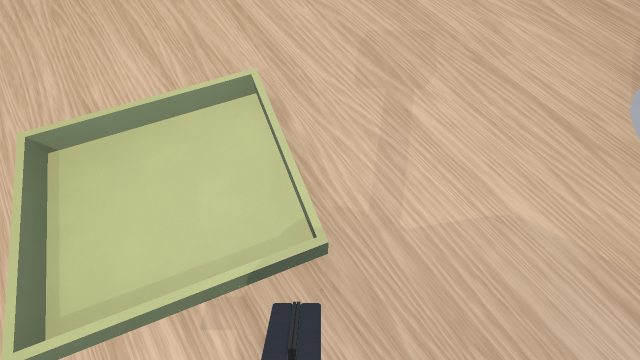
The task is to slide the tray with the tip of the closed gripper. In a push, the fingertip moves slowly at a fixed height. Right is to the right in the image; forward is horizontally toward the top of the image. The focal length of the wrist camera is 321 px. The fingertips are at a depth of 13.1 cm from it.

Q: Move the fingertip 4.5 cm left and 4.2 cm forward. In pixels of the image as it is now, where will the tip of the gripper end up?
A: (206, 227)

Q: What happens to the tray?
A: It slides along with almost no turn.
